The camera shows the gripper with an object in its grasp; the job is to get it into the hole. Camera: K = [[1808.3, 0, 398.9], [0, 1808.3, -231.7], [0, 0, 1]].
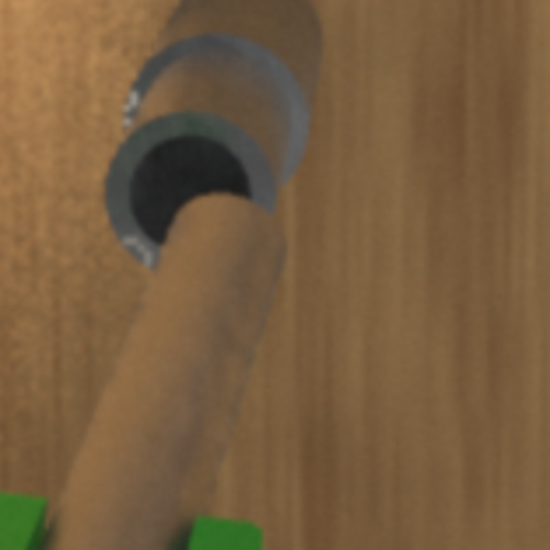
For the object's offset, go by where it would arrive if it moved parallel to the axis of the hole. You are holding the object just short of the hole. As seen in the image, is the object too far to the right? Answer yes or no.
Yes
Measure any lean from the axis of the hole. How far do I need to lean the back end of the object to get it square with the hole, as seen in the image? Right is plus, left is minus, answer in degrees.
2°
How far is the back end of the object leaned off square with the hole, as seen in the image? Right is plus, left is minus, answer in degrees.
-2°
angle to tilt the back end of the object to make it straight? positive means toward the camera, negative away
+21°
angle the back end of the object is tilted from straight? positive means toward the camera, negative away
-21°
